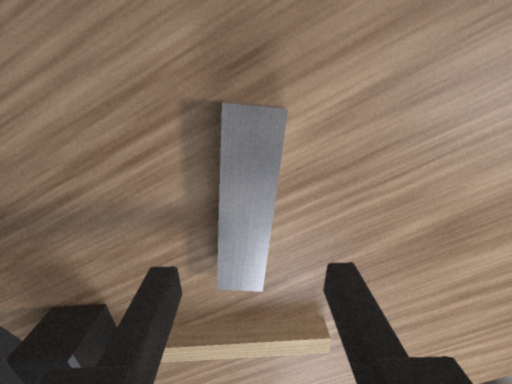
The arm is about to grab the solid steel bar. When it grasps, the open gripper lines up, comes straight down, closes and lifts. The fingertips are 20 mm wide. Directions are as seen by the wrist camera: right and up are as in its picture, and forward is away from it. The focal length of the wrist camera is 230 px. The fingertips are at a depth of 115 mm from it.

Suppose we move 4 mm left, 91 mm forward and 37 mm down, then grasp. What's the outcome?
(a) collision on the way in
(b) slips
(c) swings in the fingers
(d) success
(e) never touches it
b

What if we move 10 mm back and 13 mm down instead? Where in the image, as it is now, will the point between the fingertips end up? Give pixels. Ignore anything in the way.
(252, 316)

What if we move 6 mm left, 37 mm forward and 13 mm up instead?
(244, 237)

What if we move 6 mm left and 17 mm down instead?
(241, 313)

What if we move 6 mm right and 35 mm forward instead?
(263, 258)

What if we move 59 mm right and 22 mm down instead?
(370, 323)

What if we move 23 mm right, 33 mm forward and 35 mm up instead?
(289, 205)

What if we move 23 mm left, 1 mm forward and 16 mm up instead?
(207, 247)
